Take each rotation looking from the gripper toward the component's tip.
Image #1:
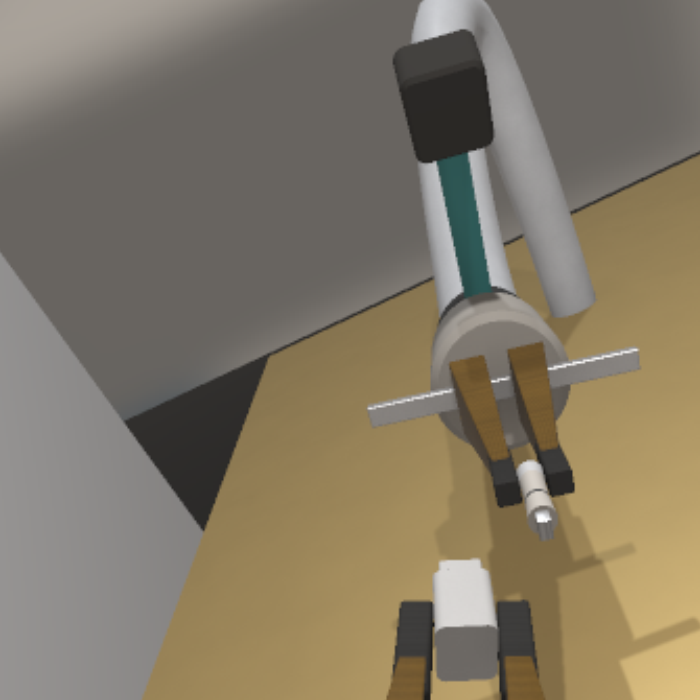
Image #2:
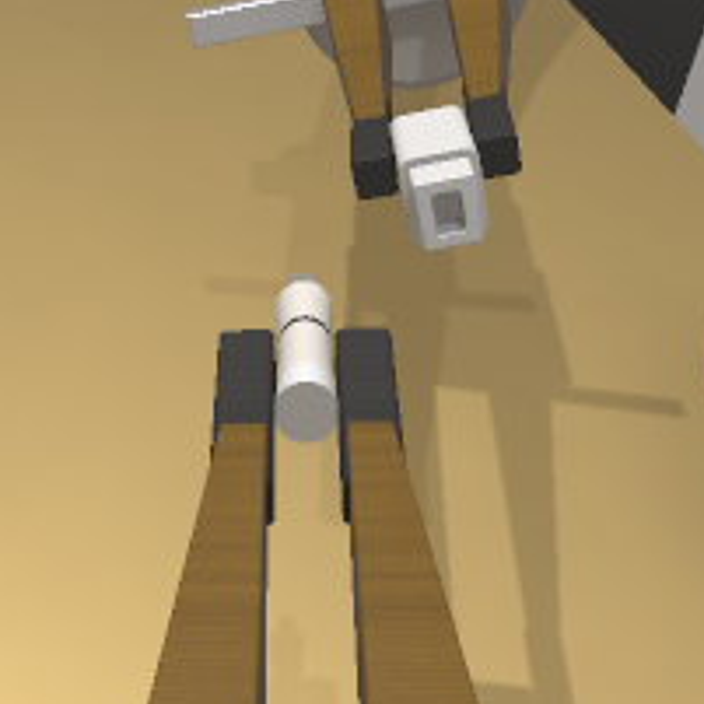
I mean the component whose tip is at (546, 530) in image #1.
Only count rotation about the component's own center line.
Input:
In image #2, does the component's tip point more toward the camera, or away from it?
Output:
away
